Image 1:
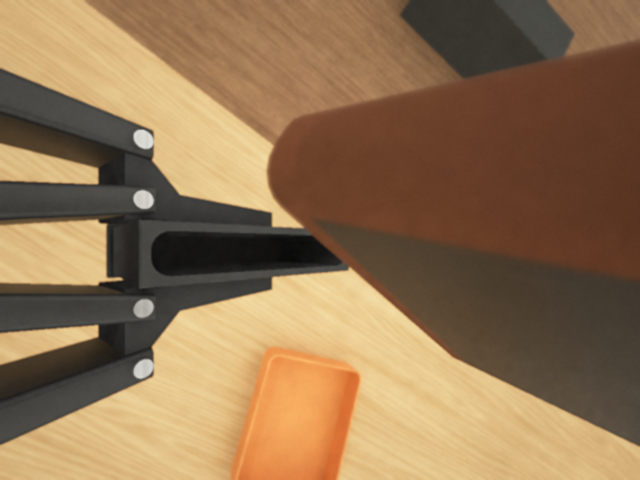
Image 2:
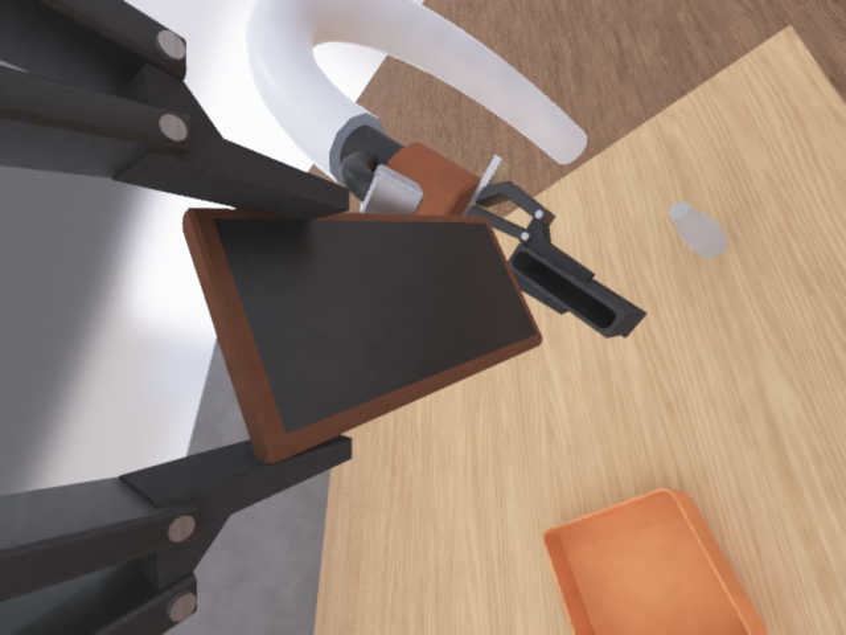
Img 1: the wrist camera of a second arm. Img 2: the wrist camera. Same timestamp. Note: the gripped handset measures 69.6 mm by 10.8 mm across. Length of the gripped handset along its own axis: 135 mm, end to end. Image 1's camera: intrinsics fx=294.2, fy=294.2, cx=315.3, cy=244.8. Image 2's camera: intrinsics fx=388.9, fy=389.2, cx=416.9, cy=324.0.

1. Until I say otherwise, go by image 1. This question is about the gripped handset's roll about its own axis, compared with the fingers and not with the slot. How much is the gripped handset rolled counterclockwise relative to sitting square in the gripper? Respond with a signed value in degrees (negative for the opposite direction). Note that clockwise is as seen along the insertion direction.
+22.3
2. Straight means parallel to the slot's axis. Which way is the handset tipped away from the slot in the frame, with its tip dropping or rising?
rising
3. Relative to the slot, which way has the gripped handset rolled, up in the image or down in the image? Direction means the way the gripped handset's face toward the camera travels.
Up
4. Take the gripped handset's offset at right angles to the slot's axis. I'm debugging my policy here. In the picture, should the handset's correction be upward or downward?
Upward
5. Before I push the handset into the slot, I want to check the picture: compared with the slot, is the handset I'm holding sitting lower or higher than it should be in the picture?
lower
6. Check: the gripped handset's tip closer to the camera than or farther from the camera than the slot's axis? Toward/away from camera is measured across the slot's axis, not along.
Closer
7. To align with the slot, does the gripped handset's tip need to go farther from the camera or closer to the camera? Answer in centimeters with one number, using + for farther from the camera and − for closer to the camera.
+0.60
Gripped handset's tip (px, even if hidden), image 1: (407, 281)
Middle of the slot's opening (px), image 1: (271, 251)
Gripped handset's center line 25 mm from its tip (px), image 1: (600, 344)
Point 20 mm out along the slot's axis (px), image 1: (309, 253)
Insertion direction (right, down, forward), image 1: [-0.65, 0.00, 0.76]
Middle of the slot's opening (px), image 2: (559, 287)
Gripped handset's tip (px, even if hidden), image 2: (507, 281)
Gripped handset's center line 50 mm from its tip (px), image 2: (441, 293)
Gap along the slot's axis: 5.45 cm
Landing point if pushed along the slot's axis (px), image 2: (546, 287)
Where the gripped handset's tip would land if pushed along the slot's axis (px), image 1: (254, 265)
